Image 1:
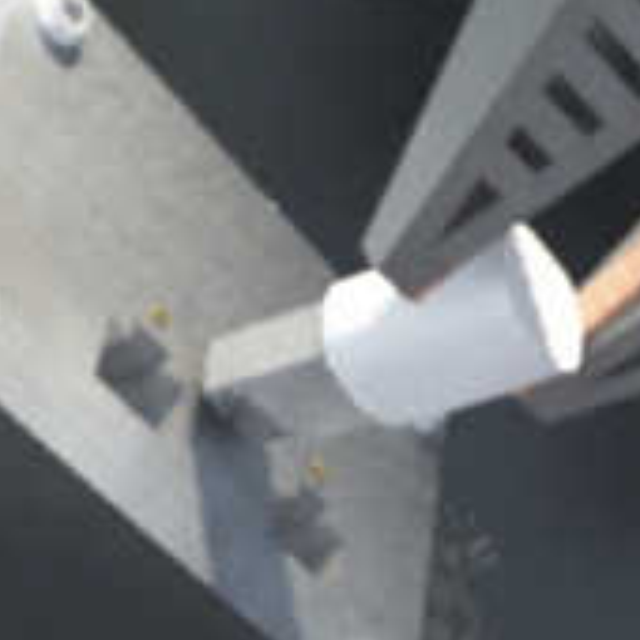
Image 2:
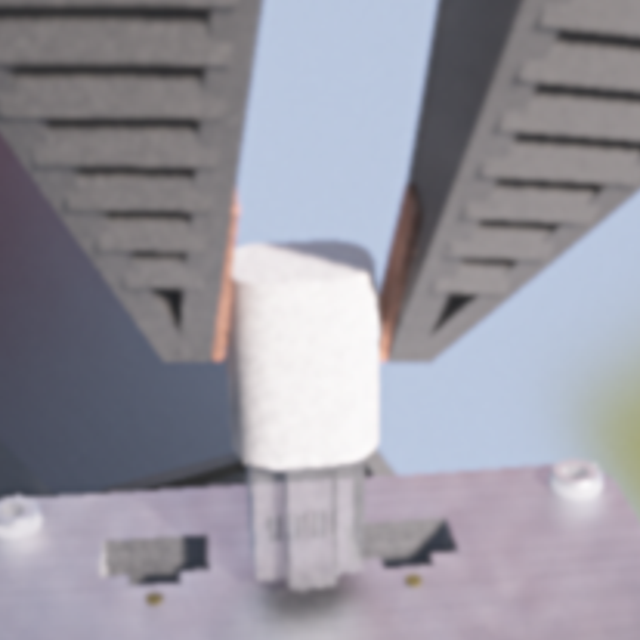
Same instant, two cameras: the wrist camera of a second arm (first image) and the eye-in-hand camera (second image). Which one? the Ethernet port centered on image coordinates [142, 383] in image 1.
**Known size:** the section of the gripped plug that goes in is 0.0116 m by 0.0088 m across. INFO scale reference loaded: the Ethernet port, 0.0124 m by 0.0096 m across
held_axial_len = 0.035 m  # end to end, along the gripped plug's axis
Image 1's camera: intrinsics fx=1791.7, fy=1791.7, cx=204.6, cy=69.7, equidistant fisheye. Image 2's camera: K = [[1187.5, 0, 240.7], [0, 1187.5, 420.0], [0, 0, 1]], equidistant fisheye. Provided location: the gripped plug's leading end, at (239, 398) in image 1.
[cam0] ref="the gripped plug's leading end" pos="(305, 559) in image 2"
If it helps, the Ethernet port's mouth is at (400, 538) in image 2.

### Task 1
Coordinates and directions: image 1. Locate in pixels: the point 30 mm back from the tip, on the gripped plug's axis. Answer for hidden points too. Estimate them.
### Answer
(498, 312)
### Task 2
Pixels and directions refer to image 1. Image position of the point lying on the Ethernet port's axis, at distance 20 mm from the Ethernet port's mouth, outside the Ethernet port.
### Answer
(313, 325)
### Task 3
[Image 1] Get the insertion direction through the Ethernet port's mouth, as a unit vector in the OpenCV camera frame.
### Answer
[-0.79, 0.35, 0.50]
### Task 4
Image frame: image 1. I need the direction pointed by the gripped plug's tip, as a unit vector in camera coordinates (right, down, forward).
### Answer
[-0.79, 0.35, 0.50]
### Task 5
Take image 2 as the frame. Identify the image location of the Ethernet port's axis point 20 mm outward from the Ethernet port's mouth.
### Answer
(404, 383)
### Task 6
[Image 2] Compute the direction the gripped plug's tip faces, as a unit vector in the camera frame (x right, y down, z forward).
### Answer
[0.04, 0.88, 0.47]
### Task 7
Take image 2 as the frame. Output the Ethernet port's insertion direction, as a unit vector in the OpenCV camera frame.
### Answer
[0.04, 0.88, 0.47]
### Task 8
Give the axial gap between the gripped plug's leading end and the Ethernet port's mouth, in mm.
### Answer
2.1 mm
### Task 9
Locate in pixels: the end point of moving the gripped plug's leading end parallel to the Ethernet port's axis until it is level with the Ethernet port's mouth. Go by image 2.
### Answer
(306, 575)
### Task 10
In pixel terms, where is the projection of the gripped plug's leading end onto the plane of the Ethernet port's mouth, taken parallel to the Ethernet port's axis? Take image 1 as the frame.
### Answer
(222, 403)
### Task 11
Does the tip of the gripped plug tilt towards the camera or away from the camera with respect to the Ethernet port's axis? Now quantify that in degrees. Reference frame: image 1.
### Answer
0 degrees
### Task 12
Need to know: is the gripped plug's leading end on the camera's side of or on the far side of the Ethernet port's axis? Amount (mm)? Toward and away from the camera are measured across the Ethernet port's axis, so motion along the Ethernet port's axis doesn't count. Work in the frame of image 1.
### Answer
far side, 12.2 mm
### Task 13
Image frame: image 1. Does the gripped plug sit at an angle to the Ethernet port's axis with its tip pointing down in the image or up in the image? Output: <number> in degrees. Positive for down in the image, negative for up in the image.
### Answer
0
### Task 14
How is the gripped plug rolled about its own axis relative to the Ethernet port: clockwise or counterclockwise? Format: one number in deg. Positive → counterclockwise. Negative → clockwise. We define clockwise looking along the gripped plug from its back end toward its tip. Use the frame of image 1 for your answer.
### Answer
2
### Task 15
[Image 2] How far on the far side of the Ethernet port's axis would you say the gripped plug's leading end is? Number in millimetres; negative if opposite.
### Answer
-7.5
